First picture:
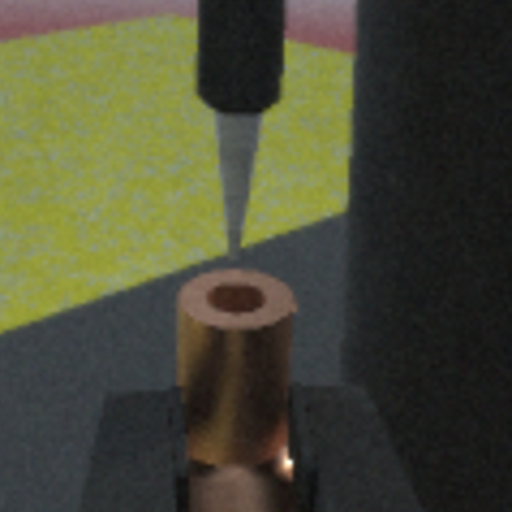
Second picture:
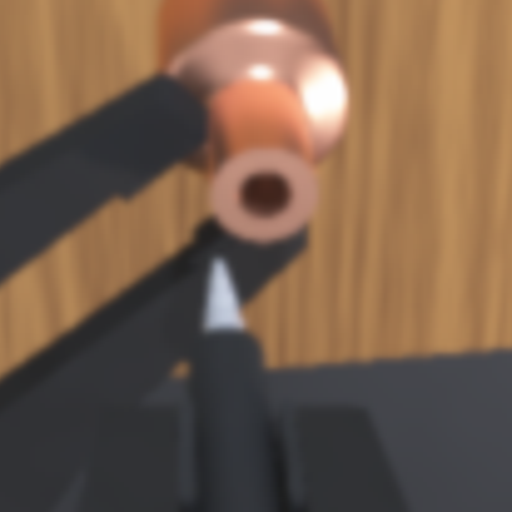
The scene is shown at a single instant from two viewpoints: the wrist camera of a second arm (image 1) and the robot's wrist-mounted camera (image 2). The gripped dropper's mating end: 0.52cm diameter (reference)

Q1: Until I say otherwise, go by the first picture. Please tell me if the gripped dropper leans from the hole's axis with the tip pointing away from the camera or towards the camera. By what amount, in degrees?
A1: 0.0°
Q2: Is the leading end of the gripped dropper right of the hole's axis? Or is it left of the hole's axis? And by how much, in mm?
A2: 0 mm
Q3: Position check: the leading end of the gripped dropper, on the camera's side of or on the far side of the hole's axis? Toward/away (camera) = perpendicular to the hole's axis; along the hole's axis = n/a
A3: camera's side
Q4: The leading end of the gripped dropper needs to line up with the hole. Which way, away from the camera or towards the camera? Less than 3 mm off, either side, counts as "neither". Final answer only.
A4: away
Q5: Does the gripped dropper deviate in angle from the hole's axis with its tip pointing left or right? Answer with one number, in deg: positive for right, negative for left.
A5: 0.0
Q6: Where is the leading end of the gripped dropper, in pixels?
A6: [233, 257]
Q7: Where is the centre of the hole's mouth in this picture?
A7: [236, 298]
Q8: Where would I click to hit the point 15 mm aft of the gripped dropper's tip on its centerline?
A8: [238, 122]
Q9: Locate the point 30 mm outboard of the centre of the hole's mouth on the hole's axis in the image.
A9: [244, 37]
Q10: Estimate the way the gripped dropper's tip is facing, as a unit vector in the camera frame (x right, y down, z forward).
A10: [-0.05, 0.89, 0.45]
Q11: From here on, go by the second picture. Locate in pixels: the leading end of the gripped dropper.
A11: [218, 264]
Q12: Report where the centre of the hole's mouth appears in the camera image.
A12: [265, 194]
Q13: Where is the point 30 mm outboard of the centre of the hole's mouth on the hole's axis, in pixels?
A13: [284, 343]
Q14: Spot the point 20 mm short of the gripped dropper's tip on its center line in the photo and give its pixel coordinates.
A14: [226, 369]
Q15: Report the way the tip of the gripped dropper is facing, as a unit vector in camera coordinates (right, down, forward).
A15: [-0.08, -0.52, 0.85]
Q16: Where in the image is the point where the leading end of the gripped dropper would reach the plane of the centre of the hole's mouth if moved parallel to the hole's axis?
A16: [215, 223]
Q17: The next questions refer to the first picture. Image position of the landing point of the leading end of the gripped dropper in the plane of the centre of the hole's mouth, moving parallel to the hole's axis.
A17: [231, 331]
